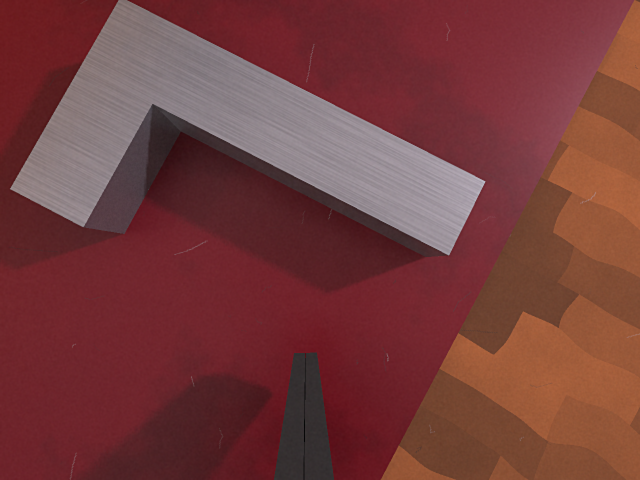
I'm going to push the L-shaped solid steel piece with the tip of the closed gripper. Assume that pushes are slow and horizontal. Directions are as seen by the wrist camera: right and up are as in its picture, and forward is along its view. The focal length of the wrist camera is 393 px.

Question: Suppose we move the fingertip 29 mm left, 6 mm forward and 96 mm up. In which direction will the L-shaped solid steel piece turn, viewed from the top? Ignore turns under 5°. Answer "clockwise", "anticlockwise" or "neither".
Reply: anticlockwise
